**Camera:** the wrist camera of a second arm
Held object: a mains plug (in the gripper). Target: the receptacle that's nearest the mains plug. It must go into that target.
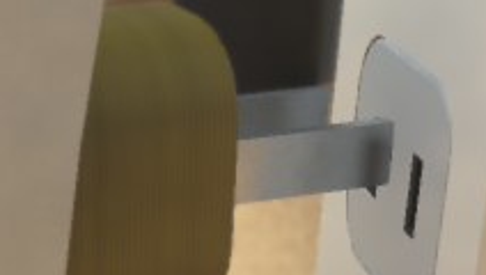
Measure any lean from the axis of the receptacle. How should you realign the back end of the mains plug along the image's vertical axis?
Tilt it up
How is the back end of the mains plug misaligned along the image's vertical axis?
Tilted down
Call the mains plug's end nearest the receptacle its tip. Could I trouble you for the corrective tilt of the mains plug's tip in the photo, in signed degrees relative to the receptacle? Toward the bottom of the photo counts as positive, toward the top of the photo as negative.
+6°
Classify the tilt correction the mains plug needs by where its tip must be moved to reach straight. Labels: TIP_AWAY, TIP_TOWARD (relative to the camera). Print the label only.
TIP_TOWARD
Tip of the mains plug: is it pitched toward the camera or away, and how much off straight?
Away, 13°
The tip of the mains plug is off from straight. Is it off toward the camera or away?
away
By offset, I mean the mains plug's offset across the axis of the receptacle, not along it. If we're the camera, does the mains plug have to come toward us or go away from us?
toward us
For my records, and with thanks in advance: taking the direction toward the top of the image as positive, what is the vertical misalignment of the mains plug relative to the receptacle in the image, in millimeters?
+4 mm
